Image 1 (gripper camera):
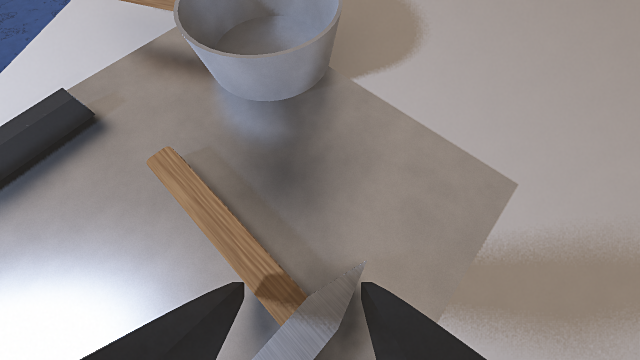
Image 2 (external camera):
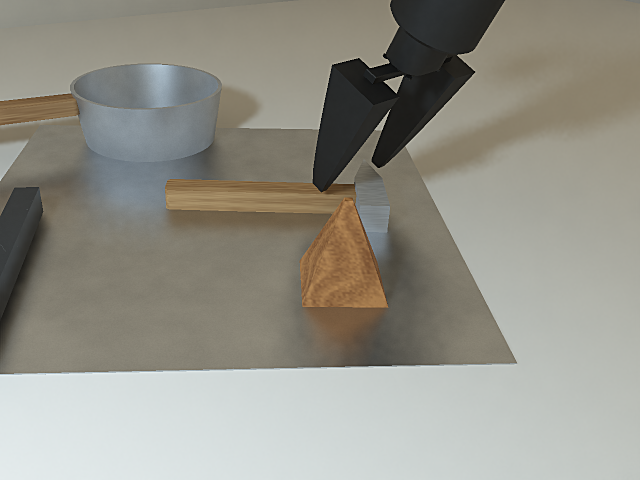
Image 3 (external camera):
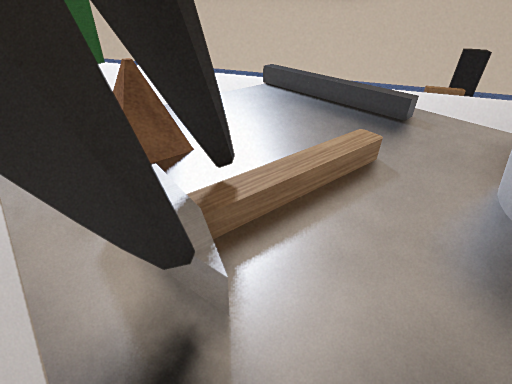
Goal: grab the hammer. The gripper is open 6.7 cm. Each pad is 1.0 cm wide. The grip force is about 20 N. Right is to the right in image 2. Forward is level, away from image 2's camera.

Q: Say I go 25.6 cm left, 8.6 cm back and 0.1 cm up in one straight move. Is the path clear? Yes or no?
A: No
